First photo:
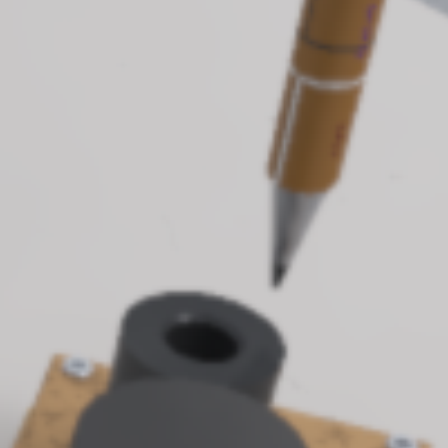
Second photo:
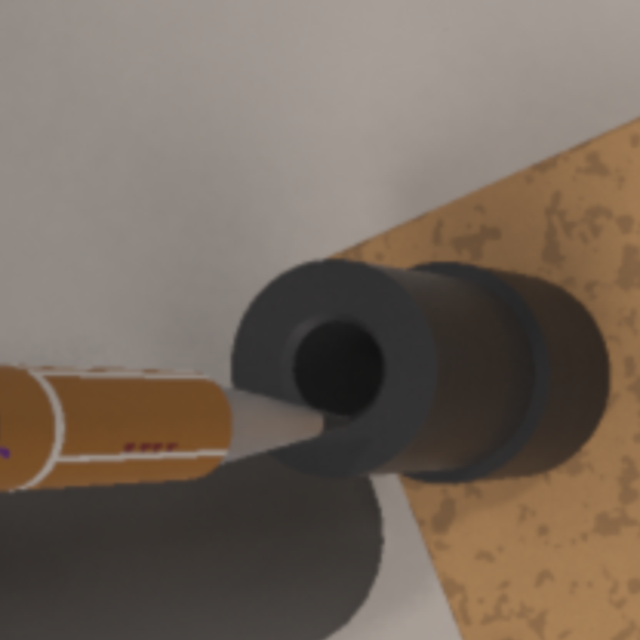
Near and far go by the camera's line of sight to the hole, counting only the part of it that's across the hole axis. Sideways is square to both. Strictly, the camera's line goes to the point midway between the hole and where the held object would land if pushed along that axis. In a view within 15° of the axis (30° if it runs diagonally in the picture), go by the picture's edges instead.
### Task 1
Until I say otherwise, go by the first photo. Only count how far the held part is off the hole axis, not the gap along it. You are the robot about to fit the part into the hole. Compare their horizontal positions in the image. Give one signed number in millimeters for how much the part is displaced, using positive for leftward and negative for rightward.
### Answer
-8 mm
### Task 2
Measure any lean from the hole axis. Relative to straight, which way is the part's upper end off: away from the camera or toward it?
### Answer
Its upper end is off toward the camera.
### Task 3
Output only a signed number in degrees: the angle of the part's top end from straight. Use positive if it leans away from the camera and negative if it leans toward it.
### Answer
-5
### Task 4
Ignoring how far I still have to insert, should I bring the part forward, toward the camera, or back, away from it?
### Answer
I should bring it forward.
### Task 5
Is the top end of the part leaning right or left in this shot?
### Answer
Left.
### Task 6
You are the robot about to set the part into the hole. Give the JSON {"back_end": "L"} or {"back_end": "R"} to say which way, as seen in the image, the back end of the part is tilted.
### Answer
{"back_end": "L"}
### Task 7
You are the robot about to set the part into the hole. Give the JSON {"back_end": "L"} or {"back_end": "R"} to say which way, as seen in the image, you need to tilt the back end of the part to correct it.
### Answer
{"back_end": "R"}
